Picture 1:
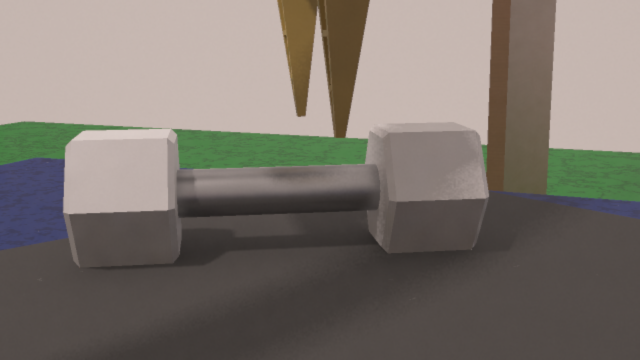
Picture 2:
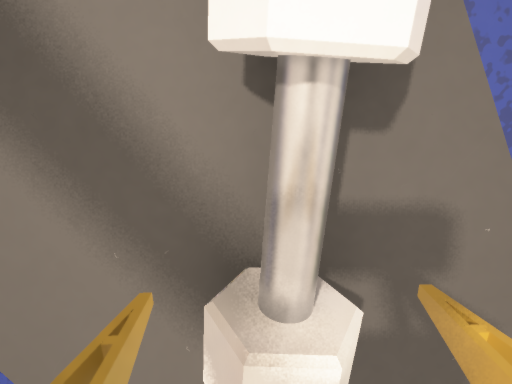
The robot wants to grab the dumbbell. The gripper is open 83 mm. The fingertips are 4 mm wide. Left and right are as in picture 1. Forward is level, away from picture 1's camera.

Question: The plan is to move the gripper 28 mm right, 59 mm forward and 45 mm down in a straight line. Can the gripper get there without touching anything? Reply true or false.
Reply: false
